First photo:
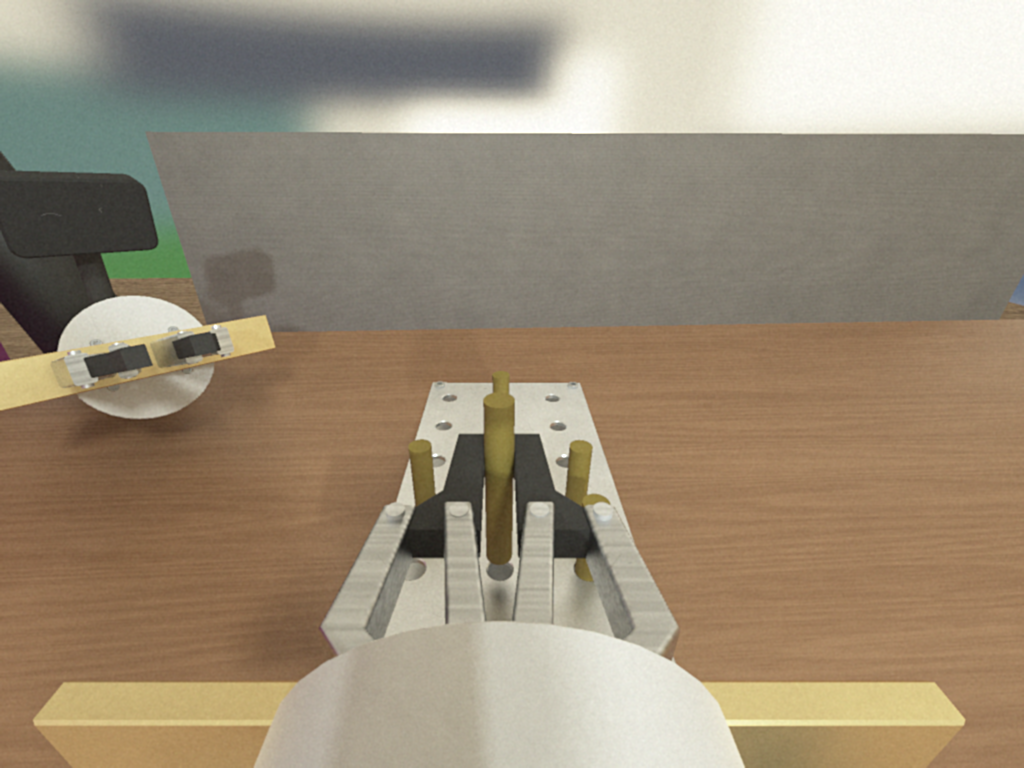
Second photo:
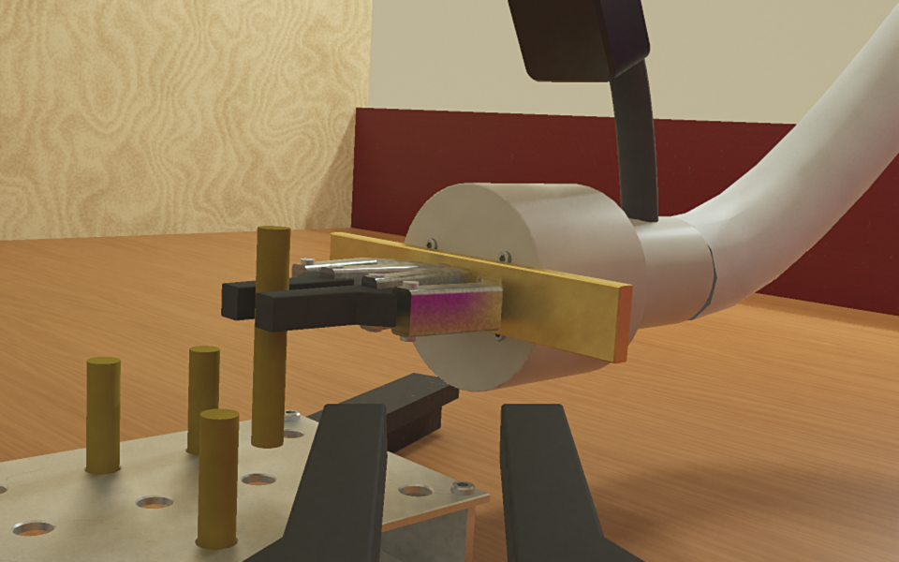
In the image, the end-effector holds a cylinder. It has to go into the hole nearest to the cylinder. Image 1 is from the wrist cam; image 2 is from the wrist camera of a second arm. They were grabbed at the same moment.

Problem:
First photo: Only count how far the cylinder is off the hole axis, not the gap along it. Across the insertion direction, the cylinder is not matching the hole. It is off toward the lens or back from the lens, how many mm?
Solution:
Toward the lens, 2.3 mm.

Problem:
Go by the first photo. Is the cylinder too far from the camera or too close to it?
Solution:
Too close to the camera, by 2.3 mm.
